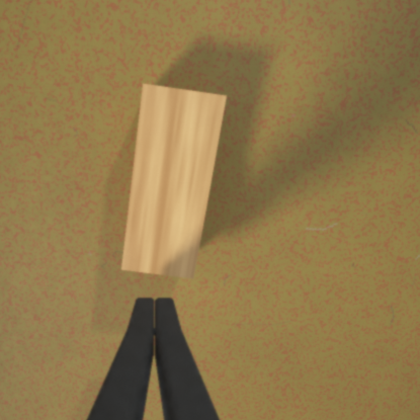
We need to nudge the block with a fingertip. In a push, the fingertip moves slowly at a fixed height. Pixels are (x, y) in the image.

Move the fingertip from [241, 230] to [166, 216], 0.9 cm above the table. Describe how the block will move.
It slides, and turns clockwise by about 30° (seen from above).
